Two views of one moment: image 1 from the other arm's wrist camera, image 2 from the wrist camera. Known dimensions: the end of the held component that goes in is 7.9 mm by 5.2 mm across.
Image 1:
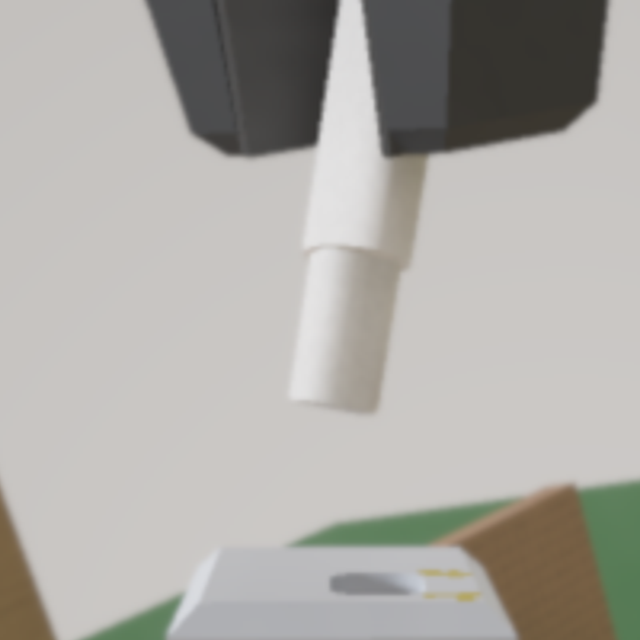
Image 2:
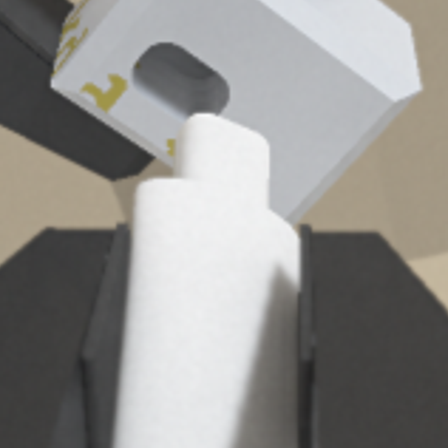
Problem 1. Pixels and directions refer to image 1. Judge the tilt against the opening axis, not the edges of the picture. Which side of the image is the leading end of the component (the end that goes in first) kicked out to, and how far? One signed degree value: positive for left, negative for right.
10°
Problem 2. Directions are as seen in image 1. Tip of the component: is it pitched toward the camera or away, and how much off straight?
Toward, 7°
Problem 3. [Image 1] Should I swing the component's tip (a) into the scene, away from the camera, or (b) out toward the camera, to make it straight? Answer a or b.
a
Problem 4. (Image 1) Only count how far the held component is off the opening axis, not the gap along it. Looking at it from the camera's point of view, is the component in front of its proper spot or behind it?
behind
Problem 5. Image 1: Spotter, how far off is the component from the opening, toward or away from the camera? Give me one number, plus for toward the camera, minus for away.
-2.9 mm
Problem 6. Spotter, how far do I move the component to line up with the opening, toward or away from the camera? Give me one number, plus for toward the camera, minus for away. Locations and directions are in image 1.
+2.9 mm
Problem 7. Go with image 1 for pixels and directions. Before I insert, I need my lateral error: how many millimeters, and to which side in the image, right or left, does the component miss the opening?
2.7 mm, left
